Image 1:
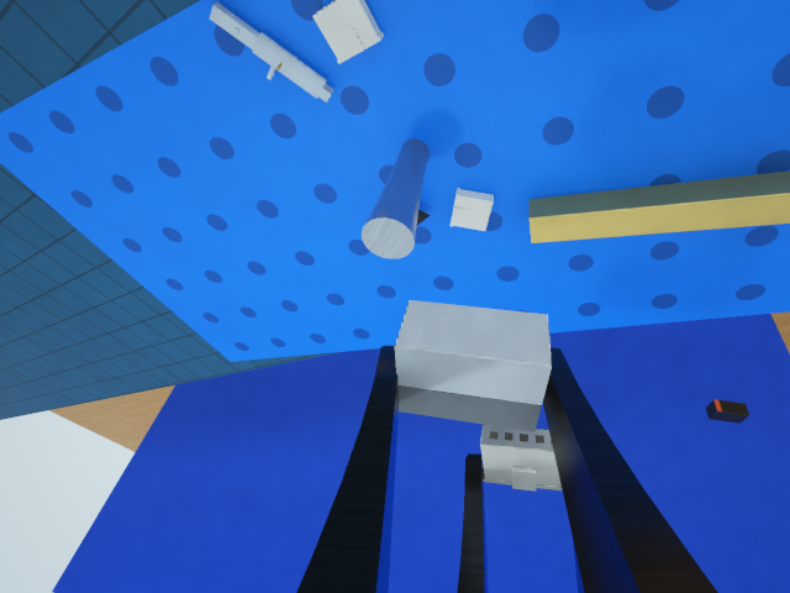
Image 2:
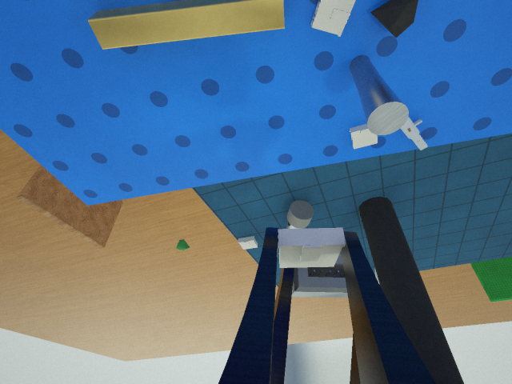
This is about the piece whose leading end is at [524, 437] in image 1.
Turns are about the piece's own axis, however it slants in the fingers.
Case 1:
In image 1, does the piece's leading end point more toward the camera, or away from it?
toward
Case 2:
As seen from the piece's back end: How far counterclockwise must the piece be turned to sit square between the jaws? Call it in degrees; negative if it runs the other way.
-5
